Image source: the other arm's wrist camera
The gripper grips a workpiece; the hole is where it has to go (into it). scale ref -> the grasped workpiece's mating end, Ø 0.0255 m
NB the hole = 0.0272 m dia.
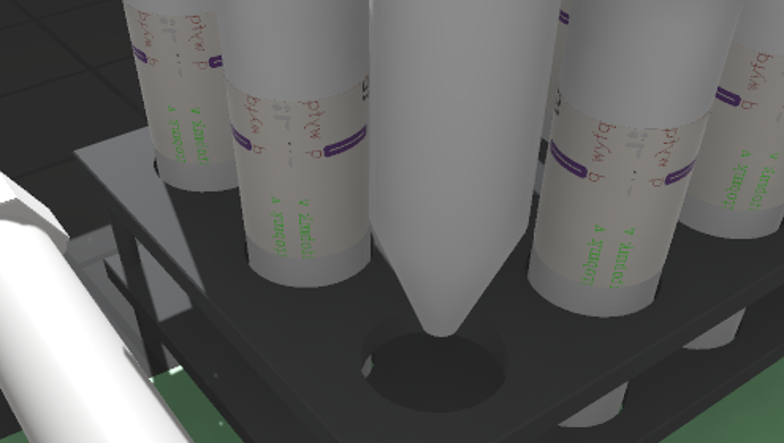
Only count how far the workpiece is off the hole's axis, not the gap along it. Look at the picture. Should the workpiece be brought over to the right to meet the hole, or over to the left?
left
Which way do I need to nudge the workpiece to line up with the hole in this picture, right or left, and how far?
Left, 1 mm
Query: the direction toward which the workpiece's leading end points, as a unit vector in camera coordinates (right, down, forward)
[-0.01, 0.74, 0.68]
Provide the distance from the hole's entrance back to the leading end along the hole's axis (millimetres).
6 mm
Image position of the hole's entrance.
x=434, y=356
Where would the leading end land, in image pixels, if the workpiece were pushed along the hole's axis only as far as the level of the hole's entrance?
x=438, y=349
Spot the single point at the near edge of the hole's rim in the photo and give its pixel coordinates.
x=430, y=412
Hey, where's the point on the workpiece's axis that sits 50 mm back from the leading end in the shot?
x=461, y=44
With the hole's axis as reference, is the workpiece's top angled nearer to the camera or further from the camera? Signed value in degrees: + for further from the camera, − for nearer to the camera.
+3.5
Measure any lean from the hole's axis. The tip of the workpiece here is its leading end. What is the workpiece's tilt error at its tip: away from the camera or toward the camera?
The tip is off by 3.5° toward the camera.
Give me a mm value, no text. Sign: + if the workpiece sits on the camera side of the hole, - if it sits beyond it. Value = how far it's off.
-2
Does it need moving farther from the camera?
No.
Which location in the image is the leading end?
x=440, y=325
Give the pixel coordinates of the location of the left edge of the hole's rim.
x=360, y=351
